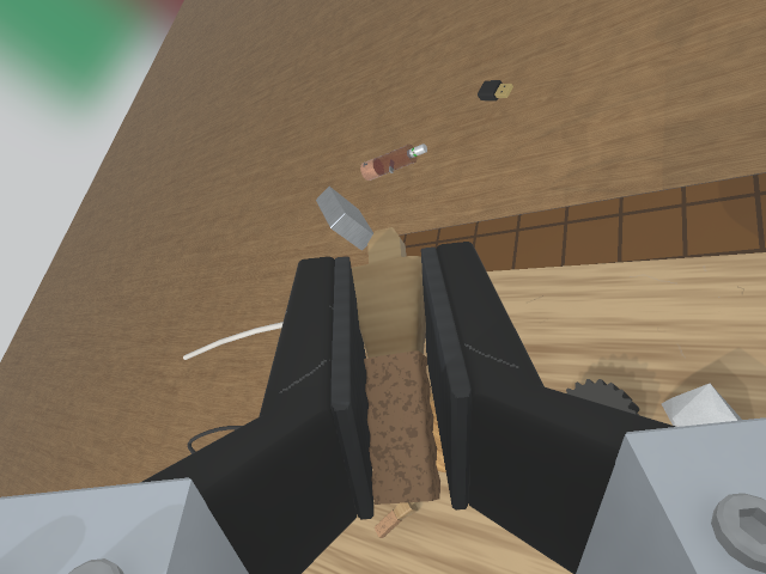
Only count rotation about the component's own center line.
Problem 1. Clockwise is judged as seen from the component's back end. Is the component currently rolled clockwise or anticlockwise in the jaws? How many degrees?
anticlockwise, 16°
